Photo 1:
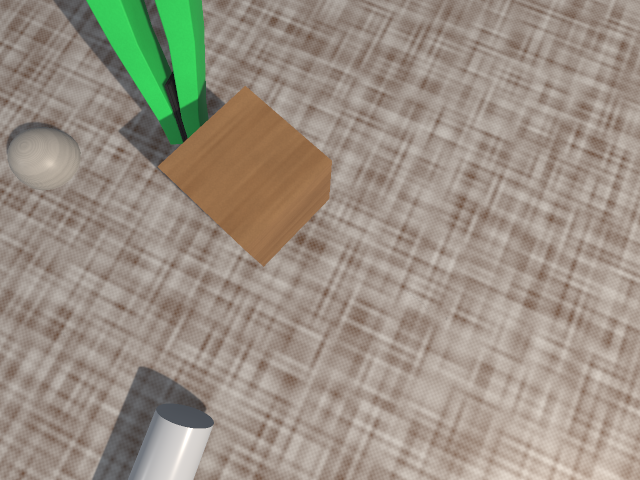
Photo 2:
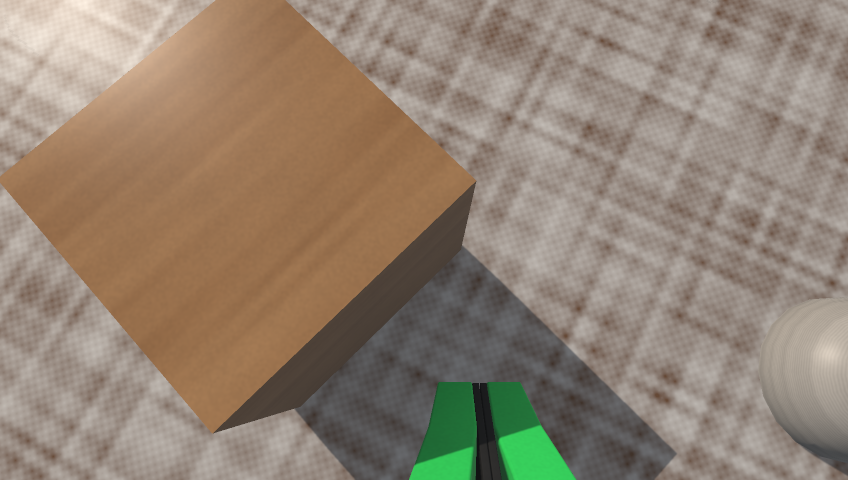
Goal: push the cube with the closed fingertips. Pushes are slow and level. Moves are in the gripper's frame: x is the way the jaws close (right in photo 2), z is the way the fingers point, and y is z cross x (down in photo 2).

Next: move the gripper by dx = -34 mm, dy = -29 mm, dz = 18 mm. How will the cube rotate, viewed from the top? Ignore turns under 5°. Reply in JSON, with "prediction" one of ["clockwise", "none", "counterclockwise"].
{"prediction": "none"}
